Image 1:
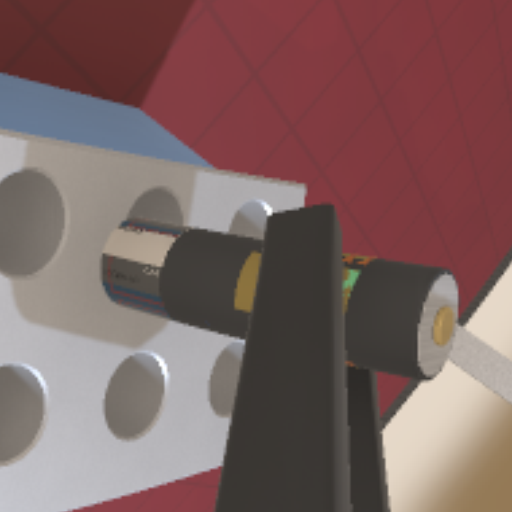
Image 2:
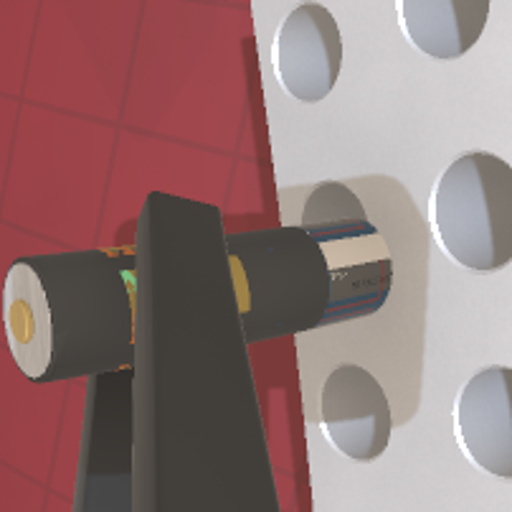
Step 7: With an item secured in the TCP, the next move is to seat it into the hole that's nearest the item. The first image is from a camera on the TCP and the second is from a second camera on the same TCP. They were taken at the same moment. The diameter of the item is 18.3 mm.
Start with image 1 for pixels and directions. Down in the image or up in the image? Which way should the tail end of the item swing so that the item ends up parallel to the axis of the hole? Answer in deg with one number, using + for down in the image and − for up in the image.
0

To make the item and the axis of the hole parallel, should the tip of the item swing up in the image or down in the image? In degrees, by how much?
0 deg

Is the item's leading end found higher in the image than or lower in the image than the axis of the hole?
lower

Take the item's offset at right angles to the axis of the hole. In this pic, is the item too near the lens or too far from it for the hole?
Too near

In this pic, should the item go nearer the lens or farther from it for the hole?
Farther
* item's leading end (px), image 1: (131, 261)
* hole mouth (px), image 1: (156, 234)
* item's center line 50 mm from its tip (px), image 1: (355, 310)
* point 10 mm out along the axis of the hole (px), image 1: (194, 241)
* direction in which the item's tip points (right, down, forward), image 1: [-0.86, -0.04, 0.50]
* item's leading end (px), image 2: (357, 267)
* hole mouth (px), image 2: (331, 233)
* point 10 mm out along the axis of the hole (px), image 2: (291, 239)
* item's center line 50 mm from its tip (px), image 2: (117, 308)
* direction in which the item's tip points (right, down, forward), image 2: [0.85, 0.01, 0.53]
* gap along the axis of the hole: 0.2 mm
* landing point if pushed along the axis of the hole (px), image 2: (357, 266)
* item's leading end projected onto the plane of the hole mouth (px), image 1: (131, 261)
